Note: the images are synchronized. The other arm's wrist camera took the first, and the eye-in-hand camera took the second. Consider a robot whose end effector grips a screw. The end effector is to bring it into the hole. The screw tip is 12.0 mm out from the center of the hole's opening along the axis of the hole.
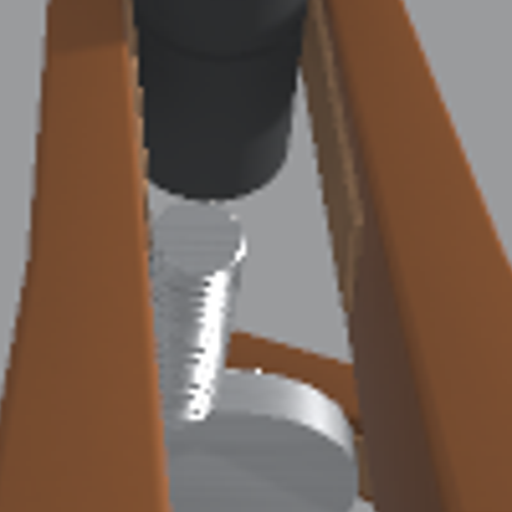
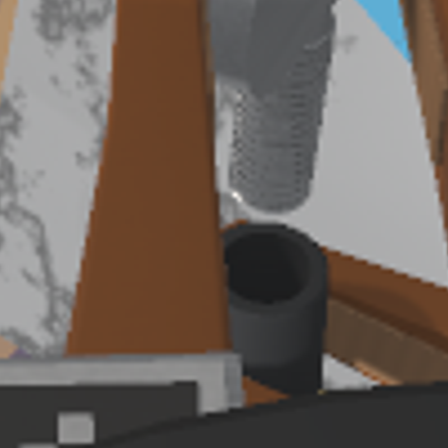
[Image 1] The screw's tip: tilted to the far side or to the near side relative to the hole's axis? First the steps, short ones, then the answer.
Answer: Tip at (199, 235)
20 mm back along its center line: (175, 382)
If it were straight, that would be at (186, 373)
The difference has a component of 10.9 px to the near side
At about 9.61 px/mm, that's 10.9 / 9.61 = 1.1 mm
Its rear end leans asin(1.1 / 20) = 3° that way, so its tip points to the far side
Answer: far side
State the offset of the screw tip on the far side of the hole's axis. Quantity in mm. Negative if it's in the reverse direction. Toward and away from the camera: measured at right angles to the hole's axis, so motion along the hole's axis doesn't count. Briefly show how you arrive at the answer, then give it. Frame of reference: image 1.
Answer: Image 1: tip at (199, 235), hole at (205, 140)
Image 2: tip at (269, 186), hole at (265, 267)
Let g be the gap along the axis, d the offset away from image 1's camera, and s the offset to the right in image 1
s ≈ 0.2 mm
In image 1 it looks 7.7 mm out along the axis: 0.64 g - 0.77 d = 7.7
In image 2 it looks 0.0 mm across the axis (right is positive): -0.97 d - 0.24 s = 0.0
Solving: g = 12.0 mm, d = 0.0 mm
Answer: 0.0
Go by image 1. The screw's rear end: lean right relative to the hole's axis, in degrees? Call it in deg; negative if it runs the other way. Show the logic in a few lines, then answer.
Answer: Tip at (199, 235)
20 mm back along its center line: (175, 382)
If it were straight, that would be at (186, 373)
The difference has a component of 10.6 px left
At about 11.49 px/mm, that's 10.6 / 11.49 = 0.9 mm
Its rear end leans asin(0.9 / 20) = 3° that way, so its tip points right
Answer: -3
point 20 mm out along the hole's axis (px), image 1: (192, 292)
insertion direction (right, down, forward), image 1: [-0.03, -0.69, -0.73]
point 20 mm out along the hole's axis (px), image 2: (271, 126)
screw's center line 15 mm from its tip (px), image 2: (285, 70)
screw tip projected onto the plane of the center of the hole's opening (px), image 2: (265, 268)
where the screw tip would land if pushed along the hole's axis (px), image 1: (207, 140)
